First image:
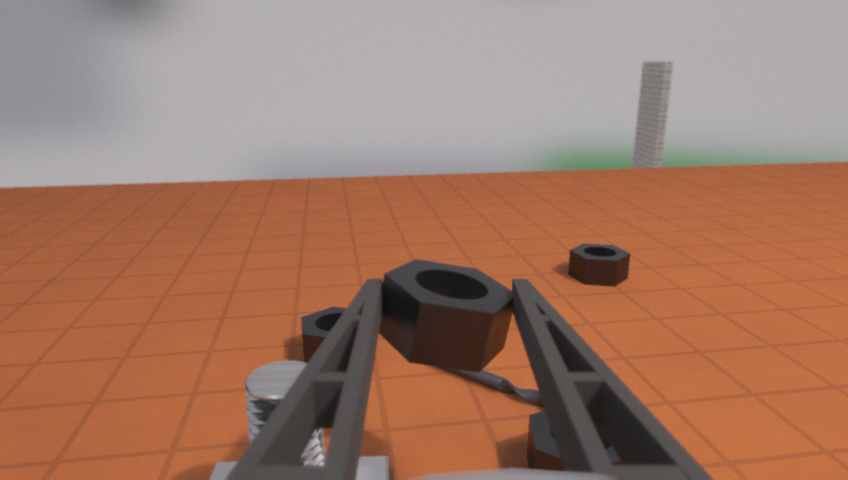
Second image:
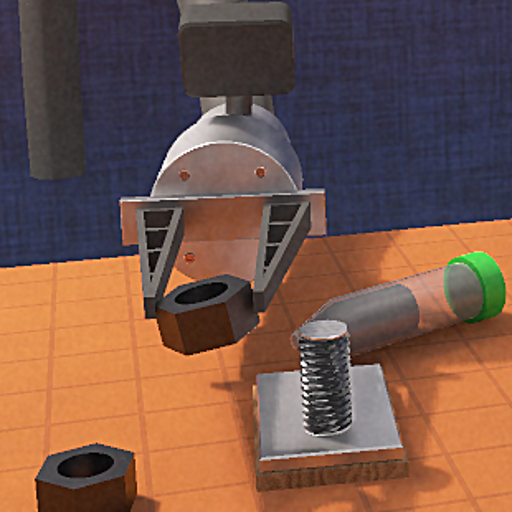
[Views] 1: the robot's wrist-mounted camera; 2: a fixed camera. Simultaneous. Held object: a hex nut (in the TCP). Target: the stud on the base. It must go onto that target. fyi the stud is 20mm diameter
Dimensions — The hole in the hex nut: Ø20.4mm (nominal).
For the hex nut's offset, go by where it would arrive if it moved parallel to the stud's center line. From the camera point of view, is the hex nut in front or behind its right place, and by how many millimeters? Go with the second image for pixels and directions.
In front, 10 mm
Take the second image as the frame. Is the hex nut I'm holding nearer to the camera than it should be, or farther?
It's nearer than it should be.
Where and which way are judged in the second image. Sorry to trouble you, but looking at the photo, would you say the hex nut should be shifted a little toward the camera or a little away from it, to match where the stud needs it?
away
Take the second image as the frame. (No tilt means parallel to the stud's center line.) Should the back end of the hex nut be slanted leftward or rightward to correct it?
It should be slanted rightward.
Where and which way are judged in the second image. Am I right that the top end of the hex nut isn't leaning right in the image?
Yes
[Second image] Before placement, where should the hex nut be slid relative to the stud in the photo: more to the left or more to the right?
It should be slid more to the right.
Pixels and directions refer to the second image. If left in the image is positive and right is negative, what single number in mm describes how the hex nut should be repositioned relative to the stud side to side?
-42 mm
